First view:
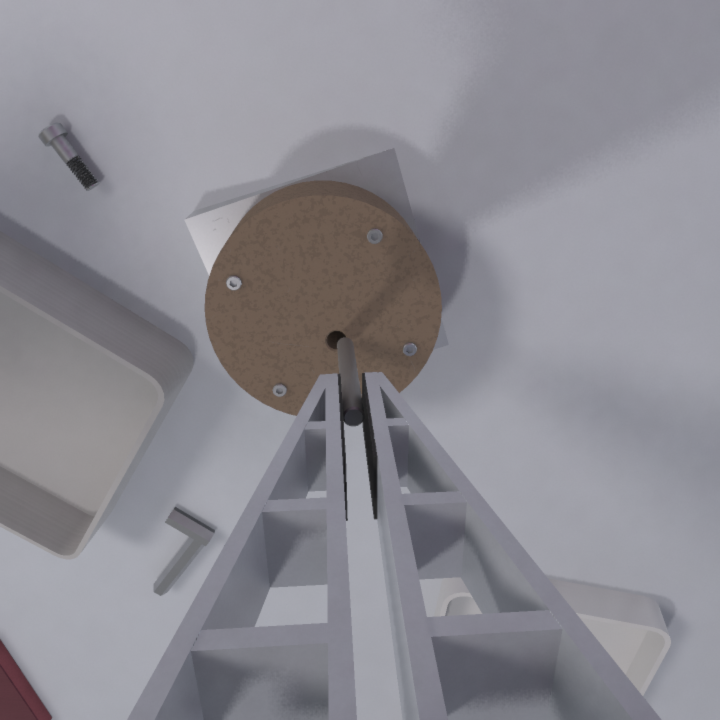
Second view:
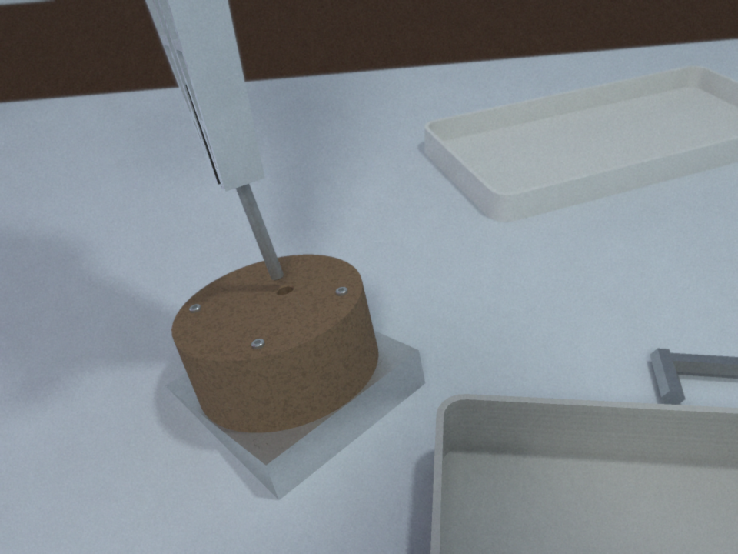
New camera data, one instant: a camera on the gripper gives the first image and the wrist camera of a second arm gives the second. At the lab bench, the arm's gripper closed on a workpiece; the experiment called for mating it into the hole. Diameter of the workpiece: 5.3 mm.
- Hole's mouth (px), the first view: (336, 340)
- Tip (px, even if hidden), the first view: (345, 344)
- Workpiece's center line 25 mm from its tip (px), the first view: (348, 373)
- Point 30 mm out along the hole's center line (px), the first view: (339, 381)
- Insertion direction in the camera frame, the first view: [-0.06, -0.41, 0.91]
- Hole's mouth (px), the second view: (284, 289)
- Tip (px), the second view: (277, 277)
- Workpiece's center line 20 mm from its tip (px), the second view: (261, 233)
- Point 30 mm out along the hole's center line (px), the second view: (264, 222)
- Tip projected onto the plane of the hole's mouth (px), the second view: (281, 288)
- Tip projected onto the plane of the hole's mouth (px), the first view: (344, 338)
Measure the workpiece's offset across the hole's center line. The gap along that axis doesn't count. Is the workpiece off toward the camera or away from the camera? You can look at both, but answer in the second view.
away from the camera
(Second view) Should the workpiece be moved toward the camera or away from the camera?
toward the camera
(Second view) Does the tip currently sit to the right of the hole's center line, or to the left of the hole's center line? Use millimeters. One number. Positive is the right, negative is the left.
-1.2
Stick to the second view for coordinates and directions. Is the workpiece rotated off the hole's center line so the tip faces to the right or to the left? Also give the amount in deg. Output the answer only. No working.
3.7 degrees right
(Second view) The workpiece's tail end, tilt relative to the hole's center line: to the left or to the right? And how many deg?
3.7 degrees left
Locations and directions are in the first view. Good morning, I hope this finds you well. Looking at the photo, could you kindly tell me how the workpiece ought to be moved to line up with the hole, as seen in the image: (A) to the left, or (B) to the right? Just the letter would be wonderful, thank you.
A
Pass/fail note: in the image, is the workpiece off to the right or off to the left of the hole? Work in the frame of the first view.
Off to the right
